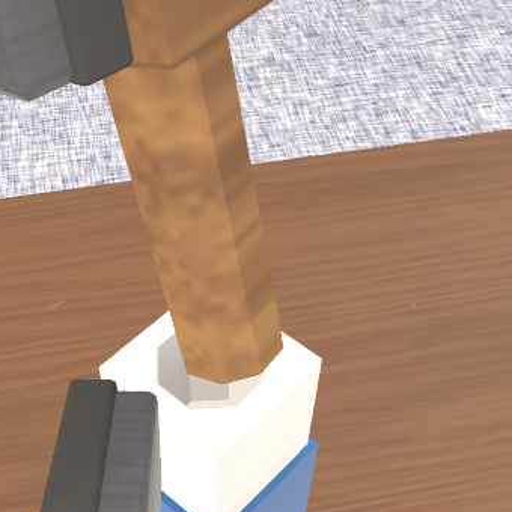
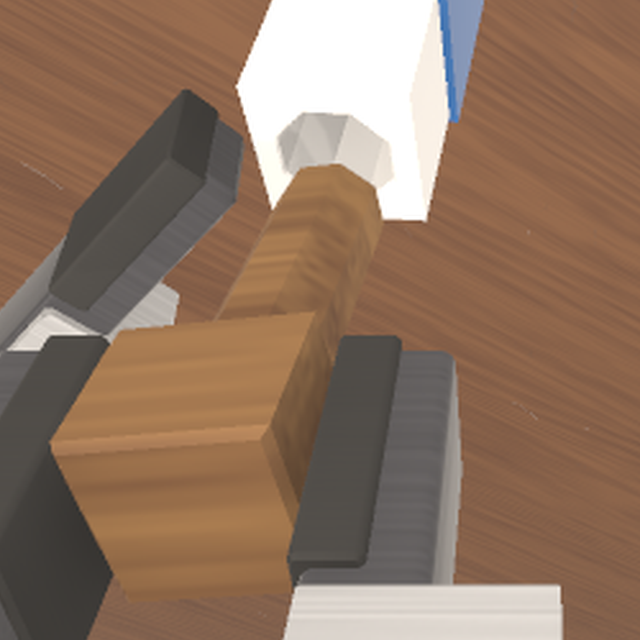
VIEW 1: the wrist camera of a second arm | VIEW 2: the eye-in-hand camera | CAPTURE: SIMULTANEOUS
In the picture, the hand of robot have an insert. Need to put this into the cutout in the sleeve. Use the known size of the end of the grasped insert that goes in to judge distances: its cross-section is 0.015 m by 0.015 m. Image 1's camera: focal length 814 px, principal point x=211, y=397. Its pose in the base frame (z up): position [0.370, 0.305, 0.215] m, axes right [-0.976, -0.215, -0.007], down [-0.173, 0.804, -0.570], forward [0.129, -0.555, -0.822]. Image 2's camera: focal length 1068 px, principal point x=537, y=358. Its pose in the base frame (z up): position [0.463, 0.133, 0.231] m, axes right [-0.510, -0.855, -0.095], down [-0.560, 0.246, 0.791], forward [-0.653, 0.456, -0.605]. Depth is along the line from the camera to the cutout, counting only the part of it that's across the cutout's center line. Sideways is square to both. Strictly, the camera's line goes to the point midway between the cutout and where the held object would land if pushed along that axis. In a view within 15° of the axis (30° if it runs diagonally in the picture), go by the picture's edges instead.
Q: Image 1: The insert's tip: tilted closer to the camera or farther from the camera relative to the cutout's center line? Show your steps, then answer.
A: If it were straight, the insert would be seen about 38° from end-on
It's seen about 52° from end-on
Its tail end leans 52 - 38 = 14° farther from the camera, so its tip points closer to the camera
Final answer: Closer

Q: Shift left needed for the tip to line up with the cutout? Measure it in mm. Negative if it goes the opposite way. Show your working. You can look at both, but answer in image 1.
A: Tip at x=232, y=353, cutout at x=210, y=361
Gap along the axis ≈ 6.0 mm
Pushed straight in, it lands at x=232, y=376
Its miss has a component of 21.6 px right
Scale that way ≈ 6.23 px/mm
Offset = 21.6 / 6.23 = 3.5 mm
Final answer: 3.5

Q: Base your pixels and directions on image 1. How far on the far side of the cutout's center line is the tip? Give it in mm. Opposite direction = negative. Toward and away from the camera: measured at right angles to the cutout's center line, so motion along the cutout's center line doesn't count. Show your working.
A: Image 1: tip at x=232, y=353, cutout at x=210, y=361
Image 2: tip at x=333, y=207, cutout at x=336, y=159
Let g be the gap along the axis, d the offset away from image 1's camera, and s the offset to the right in image 1
s ≈ 3.5 mm
In image 1 it looks 1.2 mm out along the axis: 0.6 g + 0.8 d - 0.02 s = 1.2
In image 2 it looks 7.1 mm out along the axis: 0.7 g - 0.64 d + 0.32 s = 7.1
Solving: g = 5.9 mm, d = -2.9 mm
Final answer: -2.9

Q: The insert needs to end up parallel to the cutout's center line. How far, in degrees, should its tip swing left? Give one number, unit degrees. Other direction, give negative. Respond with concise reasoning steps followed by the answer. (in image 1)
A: Tip at x=232, y=353
30 mm back along its center line: x=191, y=174
If it were straight, that would be at x=236, y=203
The difference has a component of 45.7 px left
At about 7.92 px/mm, that's 45.7 / 7.92 = 5.8 mm
Its tail end leans asin(5.8 / 30) = 11° that way, so its tip points right
Final answer: 11
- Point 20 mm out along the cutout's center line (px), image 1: x=209, y=275
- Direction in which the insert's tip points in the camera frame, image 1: [0.20, 0.73, 0.65]
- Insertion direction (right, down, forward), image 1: [0.01, 0.57, 0.82]
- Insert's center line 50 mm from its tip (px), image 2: x=245, y=404
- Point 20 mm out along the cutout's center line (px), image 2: x=307, y=253
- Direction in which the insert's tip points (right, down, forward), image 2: [0.05, -0.58, 0.82]
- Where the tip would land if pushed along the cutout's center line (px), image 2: x=341, y=180

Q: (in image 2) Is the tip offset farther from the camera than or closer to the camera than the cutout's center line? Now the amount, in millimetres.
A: Farther, 4.2 mm

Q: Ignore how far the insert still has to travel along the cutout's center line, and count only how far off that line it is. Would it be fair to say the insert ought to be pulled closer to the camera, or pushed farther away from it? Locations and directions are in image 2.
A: pulled
